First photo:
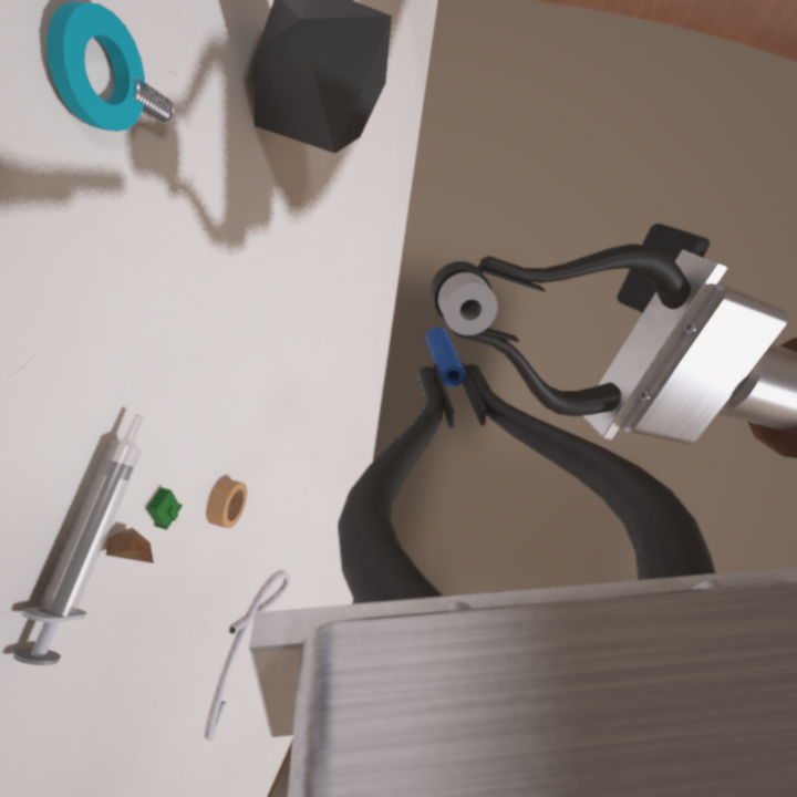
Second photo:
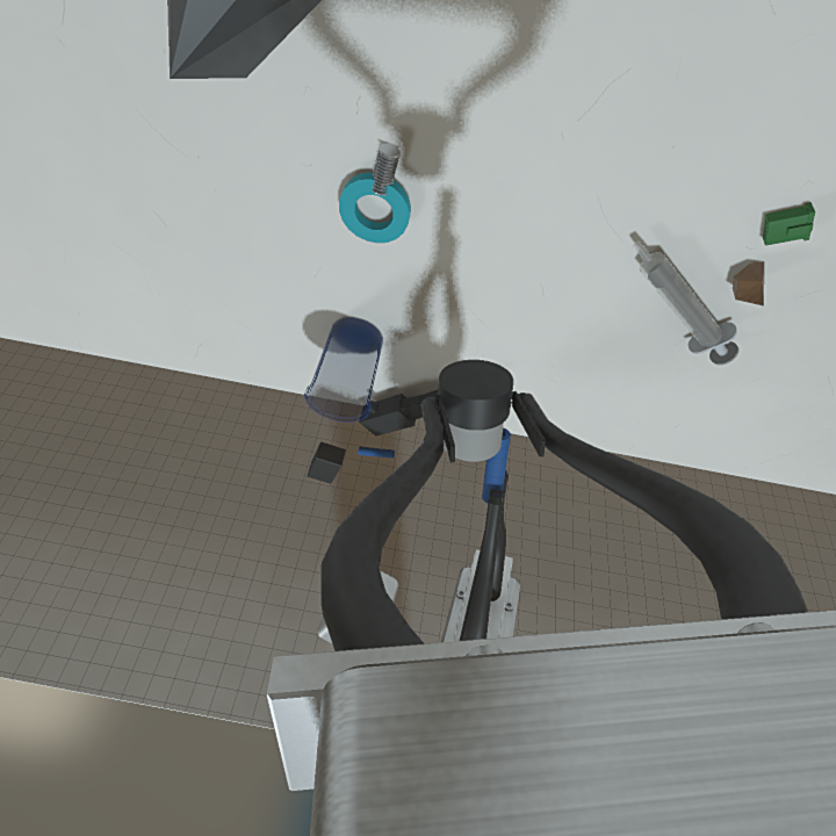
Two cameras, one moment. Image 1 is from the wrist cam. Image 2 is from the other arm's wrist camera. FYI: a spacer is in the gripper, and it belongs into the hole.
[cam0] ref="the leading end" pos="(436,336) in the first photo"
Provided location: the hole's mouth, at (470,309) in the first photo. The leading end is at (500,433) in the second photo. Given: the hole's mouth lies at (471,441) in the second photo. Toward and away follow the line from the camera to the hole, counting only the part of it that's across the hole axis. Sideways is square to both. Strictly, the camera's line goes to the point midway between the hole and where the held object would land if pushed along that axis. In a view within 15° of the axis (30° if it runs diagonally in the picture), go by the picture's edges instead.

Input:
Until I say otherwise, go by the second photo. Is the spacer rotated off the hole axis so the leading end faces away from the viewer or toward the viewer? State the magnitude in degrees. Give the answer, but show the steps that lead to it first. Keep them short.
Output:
Leading end at (500,433)
20 mm back along its center line: (494,476)
If it were straight, that would be at (494,476)
The difference has a component of 0.6 px toward the viewer
At about 1.9 px/mm, that's 0.6 / 1.9 = 0.3 mm
Its rear end leans asin(0.3 / 20) = 1° that way, so its leading end points away from the viewer
So: away, 1°
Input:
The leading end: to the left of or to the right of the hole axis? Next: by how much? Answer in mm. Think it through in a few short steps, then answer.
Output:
Leading end at (500,433), hole at (471,441)
Gap along the axis ≈ 4.6 mm
Pushed straight in, it lands at (501,422)
Its miss has a component of 28.0 px to the right
Scale that way ≈ 3.09 px/mm
Offset = 28.0 / 3.09 = 9.1 mm
So: right, 9.1 mm
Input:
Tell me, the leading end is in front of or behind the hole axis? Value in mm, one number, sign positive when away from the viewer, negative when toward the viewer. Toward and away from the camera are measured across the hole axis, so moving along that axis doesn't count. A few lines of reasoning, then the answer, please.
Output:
The second photo: leading end at (500,433), hole at (471,441)
The first photo: leading end at (436,336), hole at (470,309)
Let g be the gap along the axis, d the offset away from the second photo's camera, and s the offset to the right in the second photo
s ≈ 9.0 mm
In the second photo it looks -3.6 mm out along the axis: 0.77 g - 0.64 d + 0.02 s = -3.6
In the first photo it looks -14.7 mm across the axis (right is positive): -0.78 d - 0.63 s = -14.7
Solving: g = 4.7 mm, d = 11.6 mm
So: 11.6
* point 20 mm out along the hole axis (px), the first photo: (483,331)
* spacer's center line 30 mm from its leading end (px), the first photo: (452,375)
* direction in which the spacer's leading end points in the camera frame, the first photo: [-0.09, -0.48, 0.87]
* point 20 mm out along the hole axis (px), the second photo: (467,486)
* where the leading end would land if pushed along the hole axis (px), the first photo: (434,331)
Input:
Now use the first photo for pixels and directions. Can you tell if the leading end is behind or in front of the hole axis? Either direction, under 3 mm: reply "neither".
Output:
neither
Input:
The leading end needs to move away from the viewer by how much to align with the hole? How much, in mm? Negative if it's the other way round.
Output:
-1.3
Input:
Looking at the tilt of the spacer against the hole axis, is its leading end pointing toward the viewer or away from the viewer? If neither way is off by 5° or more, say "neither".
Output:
neither
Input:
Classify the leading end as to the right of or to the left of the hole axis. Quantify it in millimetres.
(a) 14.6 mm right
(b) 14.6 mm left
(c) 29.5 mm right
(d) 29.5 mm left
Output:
b
